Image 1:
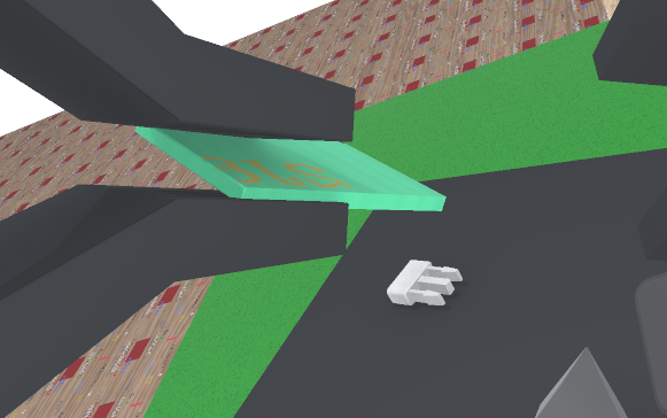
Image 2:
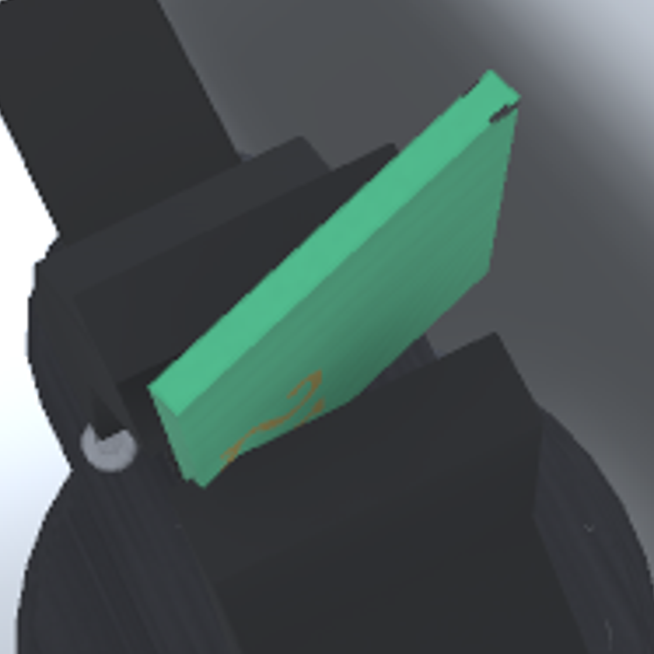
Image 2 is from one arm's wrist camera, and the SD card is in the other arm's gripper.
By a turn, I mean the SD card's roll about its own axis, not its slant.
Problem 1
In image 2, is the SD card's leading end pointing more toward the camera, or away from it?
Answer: Toward
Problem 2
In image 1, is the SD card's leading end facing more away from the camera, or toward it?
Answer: Away
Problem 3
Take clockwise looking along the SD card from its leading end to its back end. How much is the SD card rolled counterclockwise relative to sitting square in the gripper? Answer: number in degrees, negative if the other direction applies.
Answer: 18
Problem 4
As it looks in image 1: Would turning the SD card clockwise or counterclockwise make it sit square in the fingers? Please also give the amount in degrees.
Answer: 18° counterclockwise
